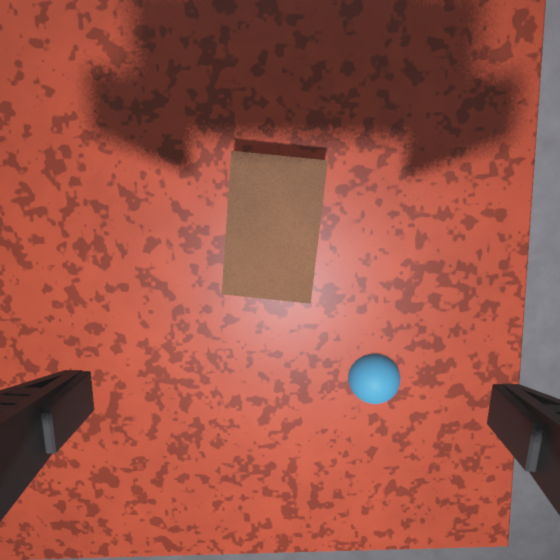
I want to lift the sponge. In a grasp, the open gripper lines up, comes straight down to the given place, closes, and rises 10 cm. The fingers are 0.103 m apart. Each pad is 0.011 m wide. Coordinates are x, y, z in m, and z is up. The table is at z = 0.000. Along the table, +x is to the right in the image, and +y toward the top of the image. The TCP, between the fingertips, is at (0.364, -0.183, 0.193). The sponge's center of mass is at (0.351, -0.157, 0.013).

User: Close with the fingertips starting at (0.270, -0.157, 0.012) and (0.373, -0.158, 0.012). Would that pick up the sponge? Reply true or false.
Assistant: false
